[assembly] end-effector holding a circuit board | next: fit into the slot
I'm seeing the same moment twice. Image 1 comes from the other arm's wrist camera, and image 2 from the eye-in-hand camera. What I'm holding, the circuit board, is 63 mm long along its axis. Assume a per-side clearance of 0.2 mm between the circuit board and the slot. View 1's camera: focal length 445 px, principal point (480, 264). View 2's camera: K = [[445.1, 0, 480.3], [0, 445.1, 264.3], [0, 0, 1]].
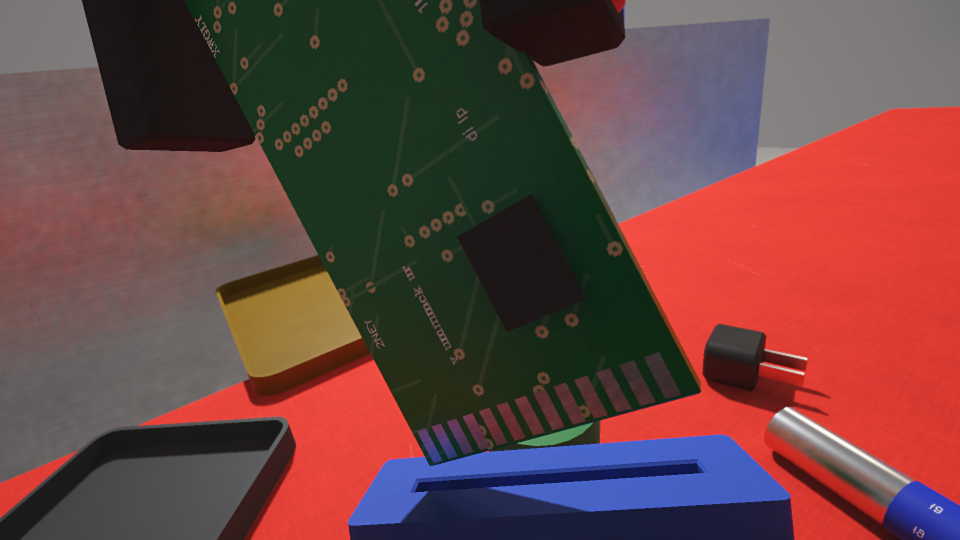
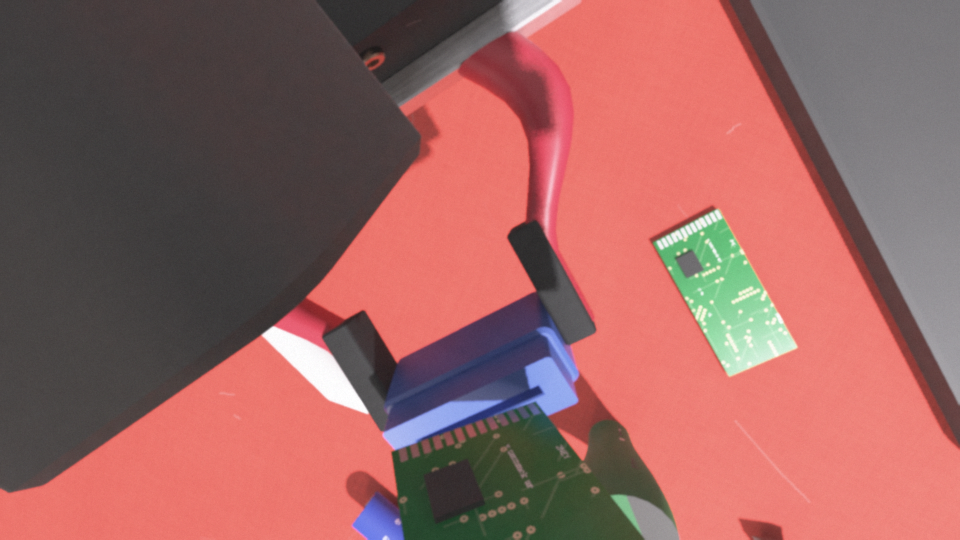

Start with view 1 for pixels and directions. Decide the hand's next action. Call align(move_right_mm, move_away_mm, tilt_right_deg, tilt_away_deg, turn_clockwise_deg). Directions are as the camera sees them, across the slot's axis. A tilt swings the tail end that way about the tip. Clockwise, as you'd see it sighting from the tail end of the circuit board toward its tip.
align(0.1, 3.7, 21, 0, -21)

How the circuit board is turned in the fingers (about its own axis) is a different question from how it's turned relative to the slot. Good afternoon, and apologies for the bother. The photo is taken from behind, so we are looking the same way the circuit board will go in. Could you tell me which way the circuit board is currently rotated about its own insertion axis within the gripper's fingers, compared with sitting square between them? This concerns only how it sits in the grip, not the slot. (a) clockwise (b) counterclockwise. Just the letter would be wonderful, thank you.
b

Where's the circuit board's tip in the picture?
(547, 431)

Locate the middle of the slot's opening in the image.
(553, 475)

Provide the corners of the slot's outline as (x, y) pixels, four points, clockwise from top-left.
(418, 479), (696, 460), (704, 471), (413, 490)

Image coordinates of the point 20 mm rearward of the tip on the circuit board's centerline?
(442, 233)

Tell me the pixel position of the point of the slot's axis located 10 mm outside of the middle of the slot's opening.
(541, 375)

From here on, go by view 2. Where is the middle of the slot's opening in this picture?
(477, 418)

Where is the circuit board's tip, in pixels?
(466, 428)

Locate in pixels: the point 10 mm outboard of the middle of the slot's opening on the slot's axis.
(475, 459)

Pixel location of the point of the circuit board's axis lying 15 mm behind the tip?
(491, 484)

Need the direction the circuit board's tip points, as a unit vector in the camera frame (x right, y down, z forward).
[-0.28, -0.21, 0.94]

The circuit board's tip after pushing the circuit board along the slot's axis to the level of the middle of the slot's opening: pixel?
(468, 405)

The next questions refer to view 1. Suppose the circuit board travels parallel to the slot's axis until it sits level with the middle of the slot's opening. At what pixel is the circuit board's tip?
(554, 497)
